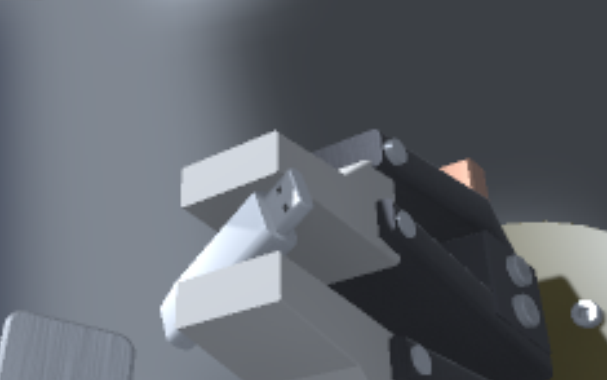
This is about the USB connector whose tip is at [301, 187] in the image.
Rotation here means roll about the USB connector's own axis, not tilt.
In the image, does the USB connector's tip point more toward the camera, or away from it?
Toward
